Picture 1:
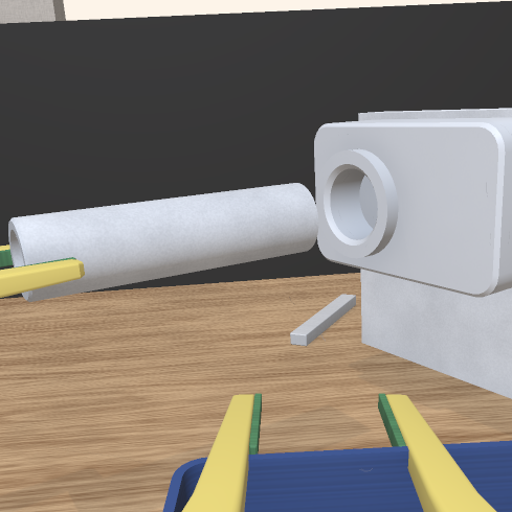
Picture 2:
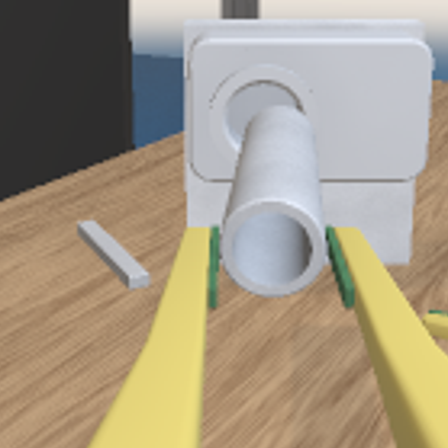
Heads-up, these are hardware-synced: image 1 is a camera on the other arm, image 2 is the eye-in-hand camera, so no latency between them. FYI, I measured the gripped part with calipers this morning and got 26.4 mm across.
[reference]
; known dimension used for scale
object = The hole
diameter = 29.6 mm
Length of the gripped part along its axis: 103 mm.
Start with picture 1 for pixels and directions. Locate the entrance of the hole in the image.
(349, 205)
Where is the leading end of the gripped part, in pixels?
(299, 217)
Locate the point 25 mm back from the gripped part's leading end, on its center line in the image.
(241, 226)
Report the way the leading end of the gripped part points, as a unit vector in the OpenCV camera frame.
[0.85, -0.20, 0.48]
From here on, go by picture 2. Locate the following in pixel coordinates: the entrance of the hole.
(263, 120)
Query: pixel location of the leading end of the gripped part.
(279, 140)
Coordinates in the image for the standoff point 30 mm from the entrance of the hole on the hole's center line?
(267, 139)
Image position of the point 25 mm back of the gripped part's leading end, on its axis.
(278, 159)
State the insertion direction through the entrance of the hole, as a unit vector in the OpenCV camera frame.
[0.00, -0.25, 0.97]
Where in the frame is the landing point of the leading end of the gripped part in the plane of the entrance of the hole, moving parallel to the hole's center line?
(274, 121)
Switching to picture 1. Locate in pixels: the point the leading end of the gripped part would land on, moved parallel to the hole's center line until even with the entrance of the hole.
(356, 207)
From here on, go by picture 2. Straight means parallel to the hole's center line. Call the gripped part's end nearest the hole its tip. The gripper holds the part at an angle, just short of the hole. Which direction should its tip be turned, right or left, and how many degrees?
Left, 5 degrees
